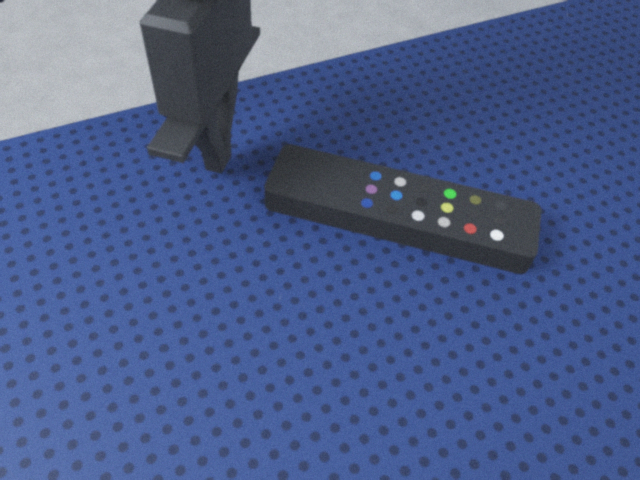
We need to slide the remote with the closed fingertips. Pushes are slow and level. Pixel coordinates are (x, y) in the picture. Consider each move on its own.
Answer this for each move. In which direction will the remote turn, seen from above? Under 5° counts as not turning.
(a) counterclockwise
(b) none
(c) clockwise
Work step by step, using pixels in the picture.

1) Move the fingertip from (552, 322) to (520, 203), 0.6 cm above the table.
Center of mass: (400, 206)
Looking along the push, its line passes 8.0 cm right of the center of mass.
Pushing on the right turns it counterclockwise.
Answer: a

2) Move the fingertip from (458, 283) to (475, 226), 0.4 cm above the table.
Center of mass: (400, 206)
Looking along the push, its line passes 4.8 cm right of the center of mass.
Pushing on the right turns it counterclockwise.
Answer: a

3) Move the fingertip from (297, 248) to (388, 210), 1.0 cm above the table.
Center of mass: (400, 206)
The line of the push goes through the center of mass.
The fingertip meets that side 45° from head-on, so it slides along it, and the force ends up left of the center of mass.
That turns it clockwise.
Answer: c

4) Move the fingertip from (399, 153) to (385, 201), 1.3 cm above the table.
Center of mass: (400, 206)
Looking along the push, its line passes 1.0 cm right of the center of mass.
Pushing on the right turns it counterclockwise.
Answer: a

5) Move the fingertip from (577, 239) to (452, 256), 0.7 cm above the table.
Center of mass: (400, 206)
Looking along the push, its line passes 4.1 cm left of the center of mass.
Pushing on the left turns it clockwise.
Answer: c

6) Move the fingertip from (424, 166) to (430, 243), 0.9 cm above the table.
Center of mass: (400, 206)
Looking along the push, its line passes 1.7 cm left of the center of mass.
Pushing on the left turns it clockwise.
Answer: c
